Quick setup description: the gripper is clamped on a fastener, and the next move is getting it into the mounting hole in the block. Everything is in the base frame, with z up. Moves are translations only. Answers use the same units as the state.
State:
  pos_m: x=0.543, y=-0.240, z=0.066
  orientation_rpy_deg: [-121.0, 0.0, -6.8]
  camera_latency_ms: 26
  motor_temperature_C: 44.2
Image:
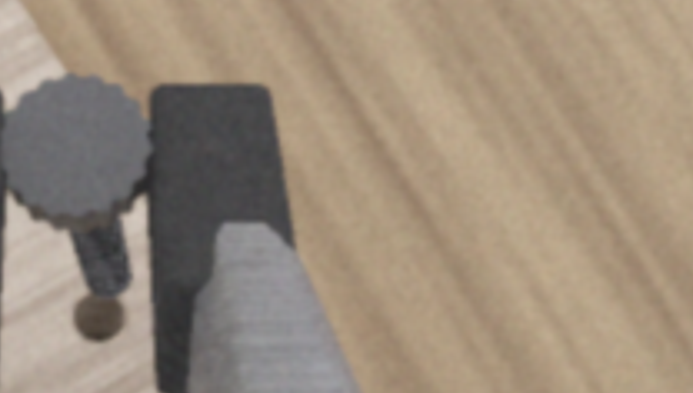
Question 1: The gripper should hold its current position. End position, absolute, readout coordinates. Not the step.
x=0.543, y=-0.240, z=0.066

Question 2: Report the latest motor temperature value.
44.2 C
